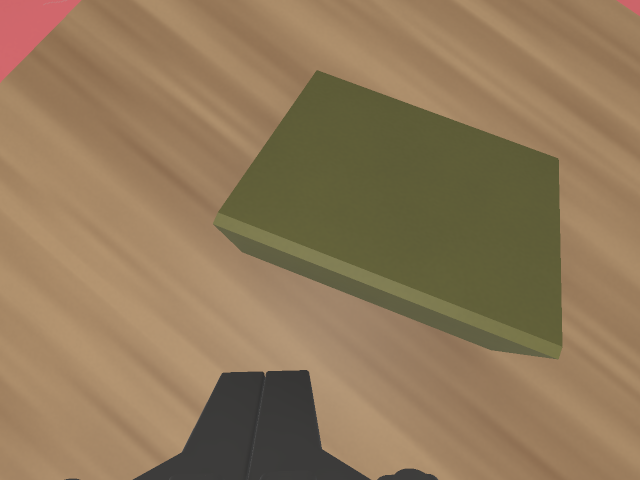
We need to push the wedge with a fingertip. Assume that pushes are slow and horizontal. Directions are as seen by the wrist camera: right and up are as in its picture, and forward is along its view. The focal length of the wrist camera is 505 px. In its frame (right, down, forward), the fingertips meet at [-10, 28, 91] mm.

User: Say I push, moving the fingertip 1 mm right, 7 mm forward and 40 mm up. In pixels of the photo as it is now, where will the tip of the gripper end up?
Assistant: [276, 179]

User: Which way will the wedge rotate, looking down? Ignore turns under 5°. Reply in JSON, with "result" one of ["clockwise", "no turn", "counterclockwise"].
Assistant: {"result": "clockwise"}
